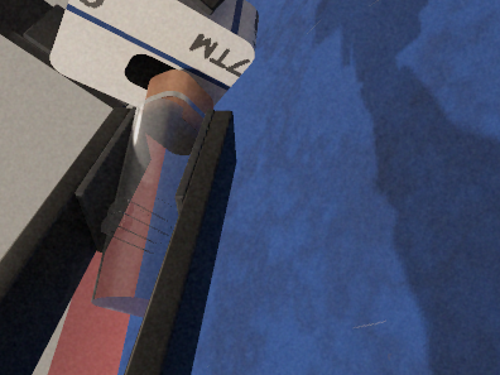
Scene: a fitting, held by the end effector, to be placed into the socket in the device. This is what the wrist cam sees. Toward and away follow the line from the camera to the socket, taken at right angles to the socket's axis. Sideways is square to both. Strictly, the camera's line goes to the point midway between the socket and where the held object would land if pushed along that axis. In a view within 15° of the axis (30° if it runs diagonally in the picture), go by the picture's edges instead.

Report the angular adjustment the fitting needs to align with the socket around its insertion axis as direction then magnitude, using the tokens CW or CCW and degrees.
CCW 29

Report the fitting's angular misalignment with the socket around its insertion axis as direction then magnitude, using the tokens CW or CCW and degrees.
CW 29

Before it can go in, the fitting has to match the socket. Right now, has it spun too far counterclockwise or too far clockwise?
clockwise

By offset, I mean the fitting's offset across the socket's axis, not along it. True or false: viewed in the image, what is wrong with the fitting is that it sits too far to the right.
True

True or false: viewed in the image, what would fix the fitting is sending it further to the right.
False

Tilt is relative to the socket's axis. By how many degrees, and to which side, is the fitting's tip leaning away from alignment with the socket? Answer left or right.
4 degrees, left

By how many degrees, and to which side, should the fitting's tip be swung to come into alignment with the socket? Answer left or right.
4 degrees, right

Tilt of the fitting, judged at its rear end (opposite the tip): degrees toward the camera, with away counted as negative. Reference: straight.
-3°

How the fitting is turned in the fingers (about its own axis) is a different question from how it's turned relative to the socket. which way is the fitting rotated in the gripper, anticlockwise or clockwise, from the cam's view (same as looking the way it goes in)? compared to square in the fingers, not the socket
anticlockwise
